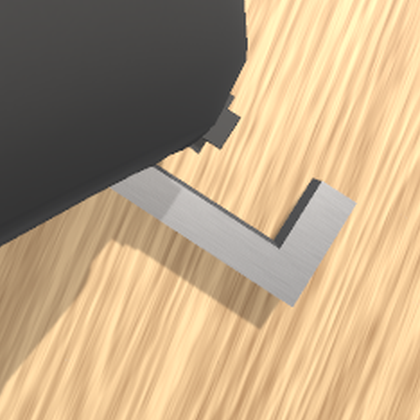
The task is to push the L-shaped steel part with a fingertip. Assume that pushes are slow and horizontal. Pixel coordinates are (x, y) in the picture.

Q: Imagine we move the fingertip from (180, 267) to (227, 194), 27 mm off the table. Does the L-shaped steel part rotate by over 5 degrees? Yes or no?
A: Yes
